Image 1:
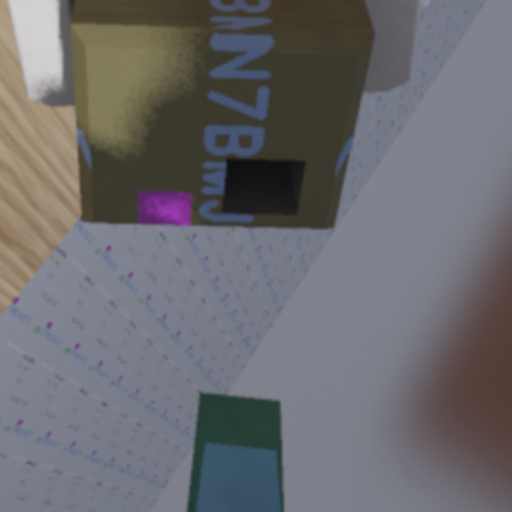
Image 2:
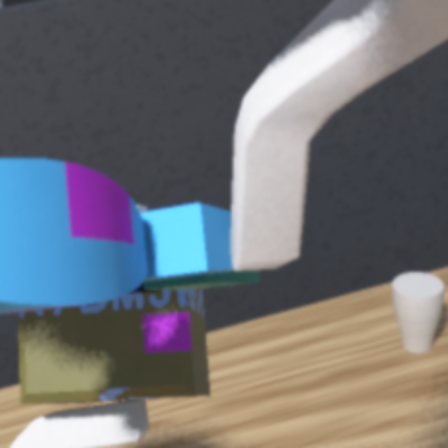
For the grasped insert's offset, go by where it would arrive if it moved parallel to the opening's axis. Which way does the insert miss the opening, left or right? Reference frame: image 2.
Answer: right
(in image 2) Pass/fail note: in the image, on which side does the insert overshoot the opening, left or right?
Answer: Right
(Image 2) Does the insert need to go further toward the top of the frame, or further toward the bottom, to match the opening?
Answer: Further toward the top
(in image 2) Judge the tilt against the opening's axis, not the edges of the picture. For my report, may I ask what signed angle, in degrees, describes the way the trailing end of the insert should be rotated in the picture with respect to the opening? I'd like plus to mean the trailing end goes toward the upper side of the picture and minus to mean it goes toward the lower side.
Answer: +7°
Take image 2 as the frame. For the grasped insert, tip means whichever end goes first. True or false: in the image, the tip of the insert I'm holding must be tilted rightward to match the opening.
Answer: False
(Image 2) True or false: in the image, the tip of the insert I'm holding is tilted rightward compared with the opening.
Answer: True
